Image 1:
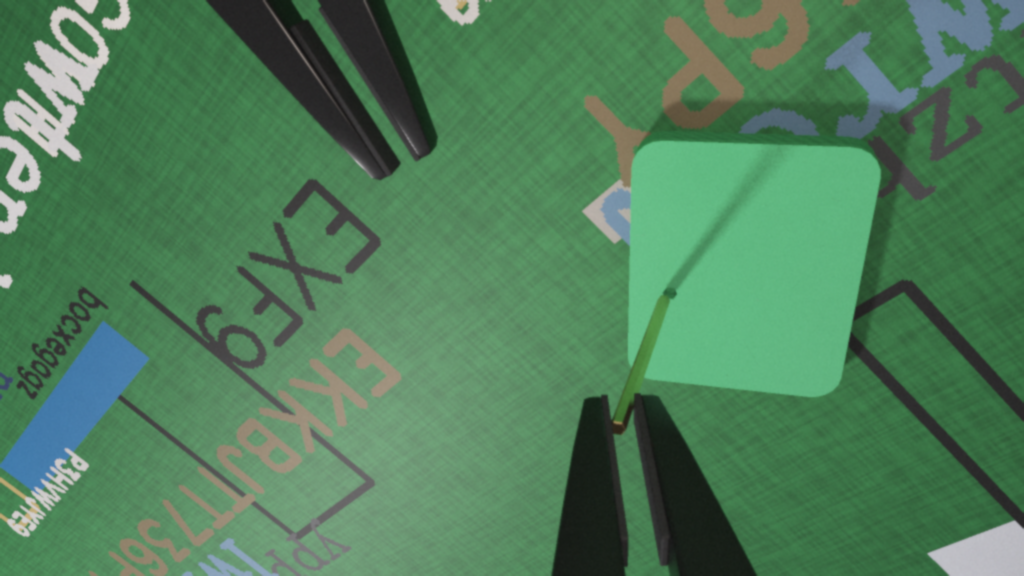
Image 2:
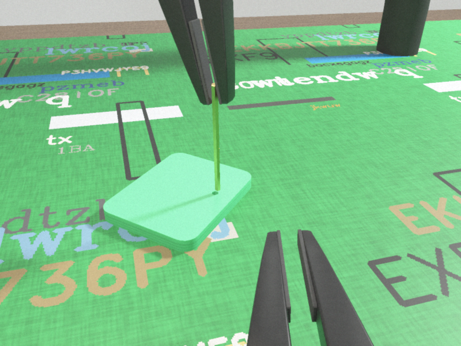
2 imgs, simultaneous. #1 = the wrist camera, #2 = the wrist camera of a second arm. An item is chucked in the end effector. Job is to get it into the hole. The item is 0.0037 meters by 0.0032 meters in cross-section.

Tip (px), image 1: [663, 299]
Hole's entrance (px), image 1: [669, 293]
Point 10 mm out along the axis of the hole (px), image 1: [666, 311]
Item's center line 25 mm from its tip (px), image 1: [650, 336]
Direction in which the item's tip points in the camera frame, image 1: [0.31, -0.38, 0.87]
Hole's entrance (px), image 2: [215, 192]
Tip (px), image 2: [217, 189]
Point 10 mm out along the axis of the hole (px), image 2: [215, 179]
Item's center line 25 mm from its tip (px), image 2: [216, 156]
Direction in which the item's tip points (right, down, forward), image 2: [0.00, 0.76, 0.65]
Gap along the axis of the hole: 2.7 mm
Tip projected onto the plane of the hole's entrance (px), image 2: [217, 193]
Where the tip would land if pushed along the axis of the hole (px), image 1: [664, 295]

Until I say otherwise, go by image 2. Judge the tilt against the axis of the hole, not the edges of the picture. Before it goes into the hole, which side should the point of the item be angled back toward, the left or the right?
It should be angled back toward the left.

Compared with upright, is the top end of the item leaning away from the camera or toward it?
toward

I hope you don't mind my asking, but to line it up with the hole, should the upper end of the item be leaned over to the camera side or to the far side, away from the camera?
Far side

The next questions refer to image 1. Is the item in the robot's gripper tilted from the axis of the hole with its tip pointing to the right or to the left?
Right
